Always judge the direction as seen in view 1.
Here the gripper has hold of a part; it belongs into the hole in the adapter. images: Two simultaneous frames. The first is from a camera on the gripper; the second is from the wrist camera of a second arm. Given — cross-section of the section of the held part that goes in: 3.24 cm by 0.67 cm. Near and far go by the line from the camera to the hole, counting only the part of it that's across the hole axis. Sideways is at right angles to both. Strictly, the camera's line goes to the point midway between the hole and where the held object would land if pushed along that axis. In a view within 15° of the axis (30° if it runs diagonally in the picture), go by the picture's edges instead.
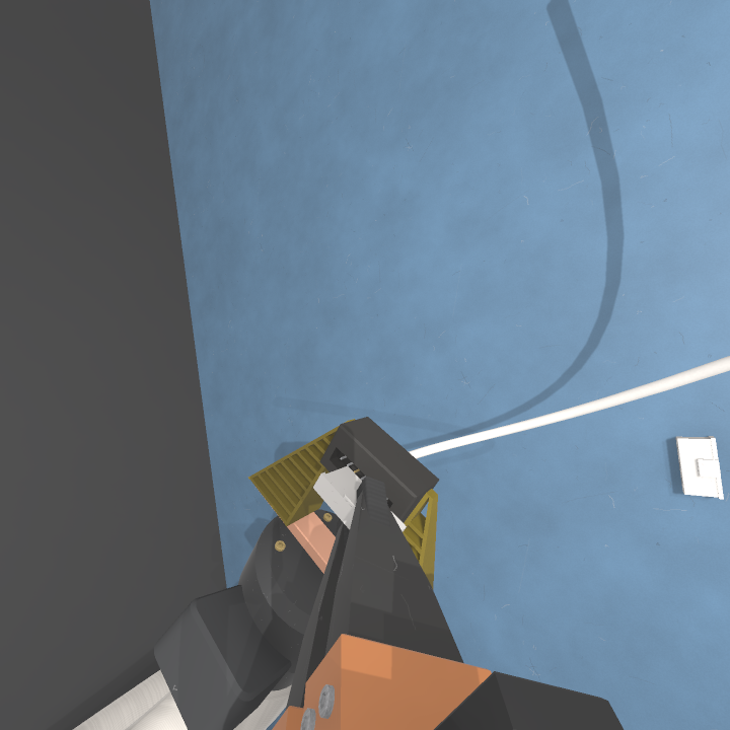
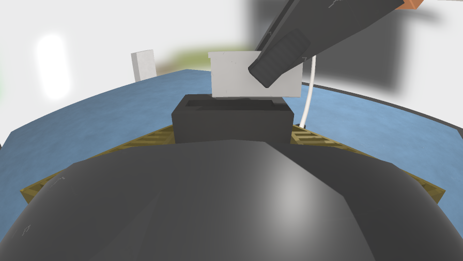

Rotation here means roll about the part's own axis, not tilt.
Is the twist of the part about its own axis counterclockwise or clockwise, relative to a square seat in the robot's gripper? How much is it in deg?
0 deg
